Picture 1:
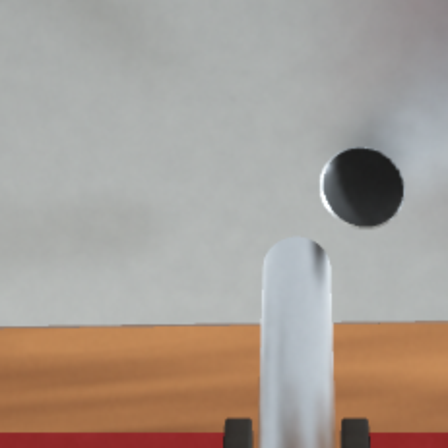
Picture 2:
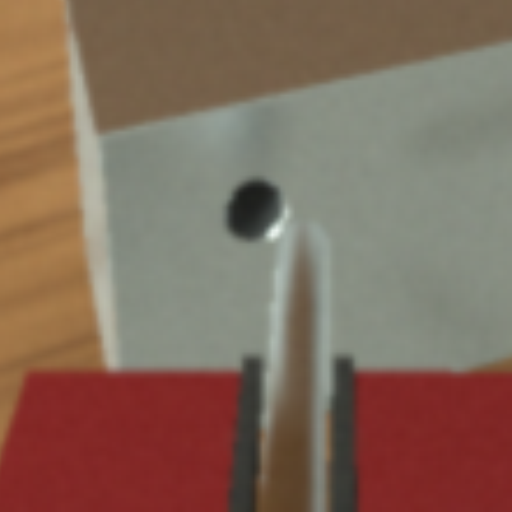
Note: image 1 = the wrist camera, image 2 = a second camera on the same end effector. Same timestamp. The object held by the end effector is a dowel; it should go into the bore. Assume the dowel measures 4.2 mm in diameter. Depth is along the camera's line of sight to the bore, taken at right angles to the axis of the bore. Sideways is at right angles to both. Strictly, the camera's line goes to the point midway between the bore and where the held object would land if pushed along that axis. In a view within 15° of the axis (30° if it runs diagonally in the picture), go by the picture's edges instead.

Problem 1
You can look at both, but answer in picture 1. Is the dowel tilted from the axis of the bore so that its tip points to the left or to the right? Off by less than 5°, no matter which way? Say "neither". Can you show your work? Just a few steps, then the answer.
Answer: Tip at [296, 264]
20 mm back along its center line: [296, 407]
If it were straight, that would be at [205, 401]
The difference has a component of 88.3 px to the right
At about 17.8 px/mm, that's 88.3 / 17.8 = 5.0 mm
Its rear end leans asin(5.0 / 20) = 14° that way, so its tip points to the left
=> left

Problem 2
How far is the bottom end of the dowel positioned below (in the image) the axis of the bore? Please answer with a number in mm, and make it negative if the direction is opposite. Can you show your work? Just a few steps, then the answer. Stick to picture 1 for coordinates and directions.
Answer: Tip at [296, 264], bore at [362, 188]
Gap along the axis ≈ 9.1 mm
Pushed straight in, it lands at [331, 212]
Its miss has a component of 26.9 px toward the bottom of the picture
Scale that way ≈ 14.51 px/mm
Offset = 26.9 / 14.51 = 1.9 mm
=> 1.9

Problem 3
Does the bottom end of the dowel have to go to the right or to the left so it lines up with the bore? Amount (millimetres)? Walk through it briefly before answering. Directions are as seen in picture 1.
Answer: Tip at [296, 264], bore at [362, 188]
Gap along the axis ≈ 9.1 mm
Pushed straight in, it lands at [331, 212]
Its miss has a component of 30.9 px to the left
Scale that way ≈ 14.97 px/mm
Offset = 30.9 / 14.97 = 2.1 mm
=> right, 2.1 mm
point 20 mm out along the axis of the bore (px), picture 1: [284, 308]
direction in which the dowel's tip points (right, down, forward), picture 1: [0.00, -0.53, 0.85]
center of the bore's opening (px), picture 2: [255, 211]
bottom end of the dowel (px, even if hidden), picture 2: [302, 241]
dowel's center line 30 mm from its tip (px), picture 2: [293, 495]
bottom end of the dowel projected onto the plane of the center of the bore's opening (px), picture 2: [279, 187]

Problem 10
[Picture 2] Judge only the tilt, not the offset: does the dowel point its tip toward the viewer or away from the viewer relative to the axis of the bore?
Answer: away

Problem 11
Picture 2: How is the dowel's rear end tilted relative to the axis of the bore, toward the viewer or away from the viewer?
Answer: toward
